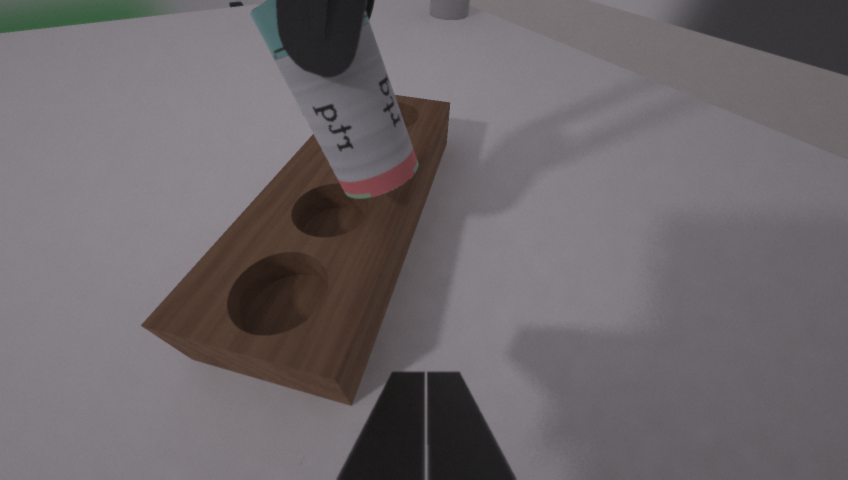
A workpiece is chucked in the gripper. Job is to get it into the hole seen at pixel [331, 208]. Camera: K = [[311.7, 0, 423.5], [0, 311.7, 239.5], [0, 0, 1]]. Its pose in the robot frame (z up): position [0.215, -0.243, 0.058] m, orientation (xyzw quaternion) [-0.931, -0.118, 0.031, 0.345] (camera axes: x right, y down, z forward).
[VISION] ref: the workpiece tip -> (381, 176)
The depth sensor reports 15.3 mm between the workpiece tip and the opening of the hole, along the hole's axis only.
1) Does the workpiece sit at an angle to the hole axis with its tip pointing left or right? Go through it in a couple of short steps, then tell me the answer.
Tip at (381, 176)
20 mm back along its center line: (355, 117)
If it were straight, that would be at (375, 120)
The difference has a component of 18.2 px left
At about 3.5 px/mm, that's 18.2 / 3.5 = 5.2 mm
Its tail end leans asin(5.2 / 20) = 15° that way, so its tip points right
=> right
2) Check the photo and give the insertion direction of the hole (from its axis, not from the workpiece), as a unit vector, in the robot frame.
[0.00, 0.00, -1.00]
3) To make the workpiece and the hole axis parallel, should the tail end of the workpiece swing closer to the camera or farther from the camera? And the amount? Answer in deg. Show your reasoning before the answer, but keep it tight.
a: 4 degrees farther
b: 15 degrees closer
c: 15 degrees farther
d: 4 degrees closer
If it were straight, the workpiece would be seen about 52° from end-on
It's seen about 67° from end-on
Its tail end leans 67 - 52 = 15° farther from the camera, so its tip points closer to the camera
=> b
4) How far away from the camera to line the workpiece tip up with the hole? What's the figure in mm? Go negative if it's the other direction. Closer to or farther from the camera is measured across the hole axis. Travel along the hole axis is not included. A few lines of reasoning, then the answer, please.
Tip at (381, 176), hole at (331, 208)
Gap along the axis ≈ 15.3 mm
Pushed straight in, it lands at (384, 210)
Its miss has a component of 10.6 px closer to the camera
Scale that way ≈ 1.87 px/mm
Offset = 10.6 / 1.87 = 5.7 mm
=> 5.7
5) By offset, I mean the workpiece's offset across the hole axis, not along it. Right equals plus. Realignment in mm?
-18.9 mm
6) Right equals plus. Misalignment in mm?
18.9 mm
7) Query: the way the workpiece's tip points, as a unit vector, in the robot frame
[0.35, -0.10, -0.93]
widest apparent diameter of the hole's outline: 80 px
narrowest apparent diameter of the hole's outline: 52 px
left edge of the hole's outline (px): (291, 214)
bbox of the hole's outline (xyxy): [291, 183, 370, 237]
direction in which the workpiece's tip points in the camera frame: [0.30, 0.75, 0.59]
